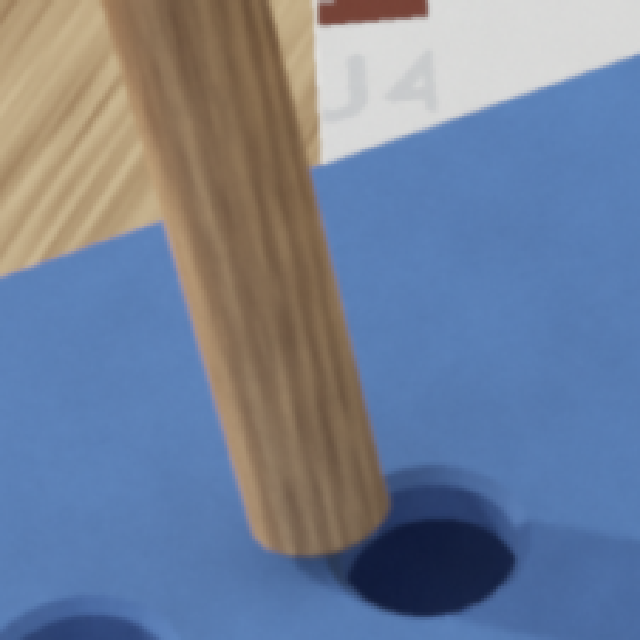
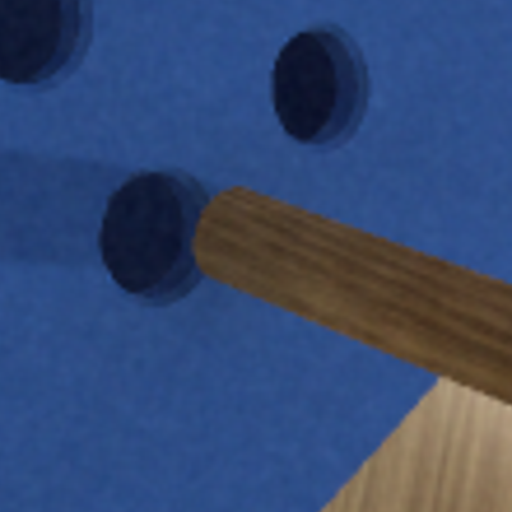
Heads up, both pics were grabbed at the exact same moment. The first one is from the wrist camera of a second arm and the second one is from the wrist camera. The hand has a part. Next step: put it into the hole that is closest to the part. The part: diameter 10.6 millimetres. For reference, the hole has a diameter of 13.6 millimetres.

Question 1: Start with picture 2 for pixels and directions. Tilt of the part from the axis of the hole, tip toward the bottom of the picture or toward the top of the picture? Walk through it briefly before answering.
Tip at [224, 231]
30 mm back along its center line: [441, 316]
If it were straight, that would be at [419, 260]
The difference has a component of 53.2 px toward the bottom of the picture
At about 10.48 px/mm, that's 53.2 / 10.48 = 5.1 mm
Its tail end leans asin(5.1 / 30) = 10° that way, so its tip points toward the top of the picture
Answer: up
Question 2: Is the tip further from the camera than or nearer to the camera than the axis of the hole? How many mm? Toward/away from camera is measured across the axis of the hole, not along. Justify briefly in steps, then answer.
Picture 2: tip at [224, 231], hole at [158, 236]
Picture 1: tip at [322, 520], hole at [428, 540]
Let g be the gap along the axis, d the offset away from picture 2's camera, and s the offset downward in picture 2
s ≈ -1.6 mm
In picture 2 it looks 7.1 mm out along the axis: 0.58 g + 0.82 d + 0.01 s = 7.1
In picture 1 it looks -7.7 mm across the axis (right is positive): -0.89 d + 0.45 s = -7.7
Solving: g = 1.2 mm, d = 7.8 mm
Answer: further, 7.8 mm
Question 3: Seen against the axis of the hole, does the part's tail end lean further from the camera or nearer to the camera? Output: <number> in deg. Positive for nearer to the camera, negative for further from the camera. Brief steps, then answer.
If it were straight, the part would be seen about 38° from end-on
It's seen about 49° from end-on
Its tail end leans 49 - 38 = 11° further from the camera, so its tip points nearer to the camera
Answer: -11
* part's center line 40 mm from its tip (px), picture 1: [187, 5]
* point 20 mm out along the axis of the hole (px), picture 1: [401, 340]
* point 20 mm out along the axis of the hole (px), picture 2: [277, 255]
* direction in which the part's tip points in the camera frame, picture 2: [-0.67, -0.23, 0.71]
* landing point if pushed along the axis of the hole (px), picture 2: [217, 230]
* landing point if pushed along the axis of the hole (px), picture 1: [324, 532]
